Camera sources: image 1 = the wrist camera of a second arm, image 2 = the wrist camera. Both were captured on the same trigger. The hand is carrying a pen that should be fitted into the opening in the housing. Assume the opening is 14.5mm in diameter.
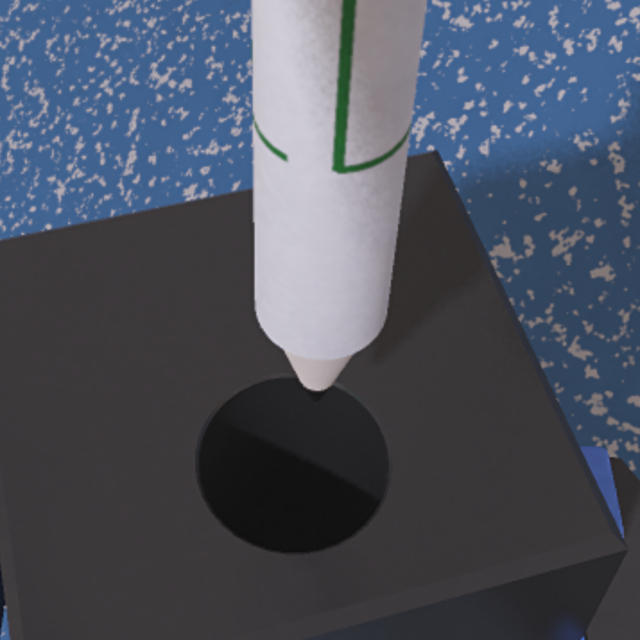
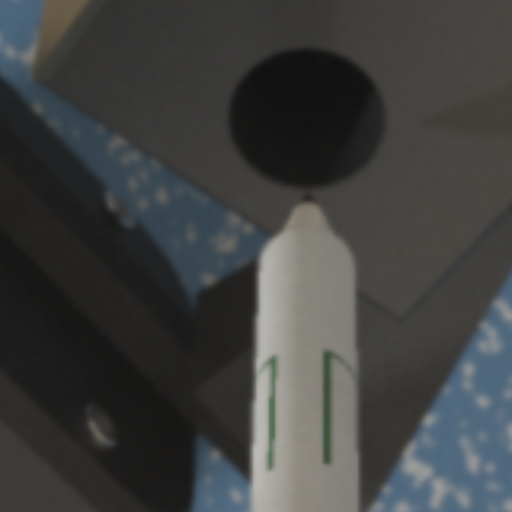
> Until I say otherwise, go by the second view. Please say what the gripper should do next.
It's lined up and straight, so guide it straight in.
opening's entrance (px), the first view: [293, 458]
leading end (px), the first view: [315, 396]
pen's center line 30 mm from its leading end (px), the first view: [333, 95]
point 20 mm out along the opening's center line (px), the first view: [299, 310]
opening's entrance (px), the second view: [307, 121]
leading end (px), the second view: [308, 198]
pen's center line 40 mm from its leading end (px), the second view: [305, 474]
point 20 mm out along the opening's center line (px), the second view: [306, 240]
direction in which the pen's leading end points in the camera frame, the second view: [-0.01, -0.72, 0.69]
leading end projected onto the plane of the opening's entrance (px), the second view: [308, 136]
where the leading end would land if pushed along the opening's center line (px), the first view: [311, 468]
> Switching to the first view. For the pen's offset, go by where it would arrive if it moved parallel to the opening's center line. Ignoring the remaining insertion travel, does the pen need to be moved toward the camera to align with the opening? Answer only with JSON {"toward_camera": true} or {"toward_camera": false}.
{"toward_camera": false}
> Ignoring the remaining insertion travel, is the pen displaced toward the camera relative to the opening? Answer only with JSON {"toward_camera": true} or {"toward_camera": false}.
{"toward_camera": true}
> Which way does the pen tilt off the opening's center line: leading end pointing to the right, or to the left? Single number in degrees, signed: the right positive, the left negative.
+0.2
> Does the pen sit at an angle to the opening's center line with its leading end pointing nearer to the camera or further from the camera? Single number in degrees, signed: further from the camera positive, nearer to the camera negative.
-0.1
